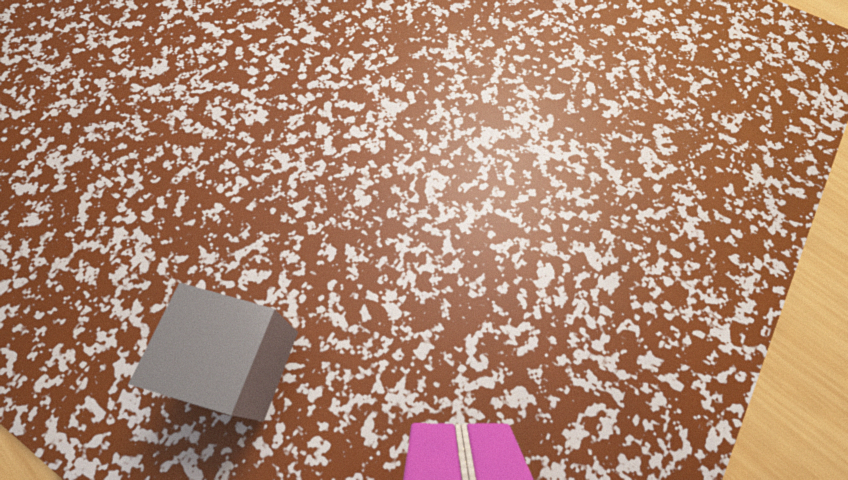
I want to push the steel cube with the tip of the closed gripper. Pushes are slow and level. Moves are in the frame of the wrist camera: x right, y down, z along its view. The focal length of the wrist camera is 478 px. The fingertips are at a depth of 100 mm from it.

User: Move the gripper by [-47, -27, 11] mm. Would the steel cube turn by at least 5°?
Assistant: Yes.

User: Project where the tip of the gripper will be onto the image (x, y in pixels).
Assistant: [254, 311]

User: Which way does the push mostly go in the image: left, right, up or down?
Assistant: left
